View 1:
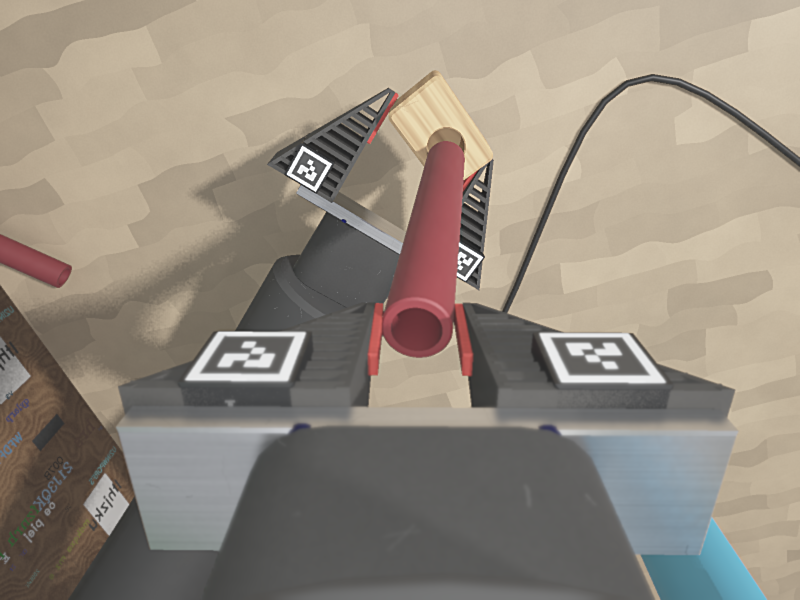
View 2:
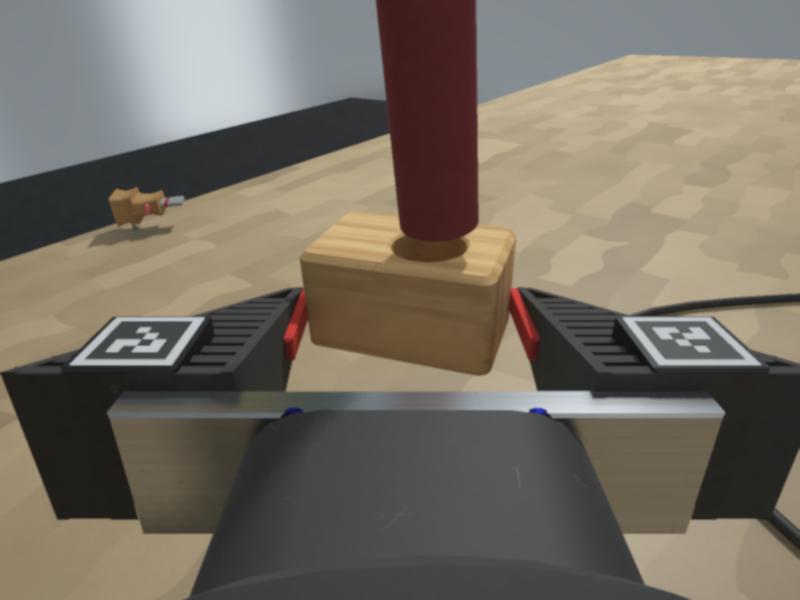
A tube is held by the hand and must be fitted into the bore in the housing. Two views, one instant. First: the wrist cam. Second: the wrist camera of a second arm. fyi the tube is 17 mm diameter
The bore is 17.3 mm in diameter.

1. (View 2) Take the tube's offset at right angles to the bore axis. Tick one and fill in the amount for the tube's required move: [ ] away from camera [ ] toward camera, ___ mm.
Away from camera, 3.2 mm

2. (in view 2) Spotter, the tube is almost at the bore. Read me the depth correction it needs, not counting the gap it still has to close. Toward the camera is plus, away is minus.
-3.2 mm

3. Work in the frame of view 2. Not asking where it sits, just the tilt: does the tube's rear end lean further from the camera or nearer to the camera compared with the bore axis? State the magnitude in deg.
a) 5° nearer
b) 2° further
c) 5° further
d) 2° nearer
a

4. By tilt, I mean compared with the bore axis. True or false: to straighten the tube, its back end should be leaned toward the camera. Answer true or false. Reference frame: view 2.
false

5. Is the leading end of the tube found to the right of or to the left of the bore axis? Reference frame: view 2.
right

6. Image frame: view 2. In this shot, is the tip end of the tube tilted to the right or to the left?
It's tilted to the right.

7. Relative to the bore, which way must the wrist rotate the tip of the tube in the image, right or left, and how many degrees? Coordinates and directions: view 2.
Left, 3 degrees

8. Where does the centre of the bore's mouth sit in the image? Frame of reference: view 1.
(445, 148)

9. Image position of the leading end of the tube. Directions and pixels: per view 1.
(445, 160)

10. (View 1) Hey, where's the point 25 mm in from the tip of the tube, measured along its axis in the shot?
(442, 178)

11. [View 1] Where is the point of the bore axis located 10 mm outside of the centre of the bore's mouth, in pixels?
(446, 153)

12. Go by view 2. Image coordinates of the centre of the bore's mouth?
(429, 244)

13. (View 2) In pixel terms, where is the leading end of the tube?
(438, 222)

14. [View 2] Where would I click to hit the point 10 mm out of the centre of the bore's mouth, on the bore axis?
(429, 201)

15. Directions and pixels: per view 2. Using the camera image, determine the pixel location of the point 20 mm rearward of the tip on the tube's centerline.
(433, 129)

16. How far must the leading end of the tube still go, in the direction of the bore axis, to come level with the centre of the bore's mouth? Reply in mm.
6.6 mm

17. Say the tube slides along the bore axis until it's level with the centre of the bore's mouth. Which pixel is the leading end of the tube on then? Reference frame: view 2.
(438, 250)

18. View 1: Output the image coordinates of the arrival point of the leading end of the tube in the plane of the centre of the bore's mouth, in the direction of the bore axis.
(444, 156)
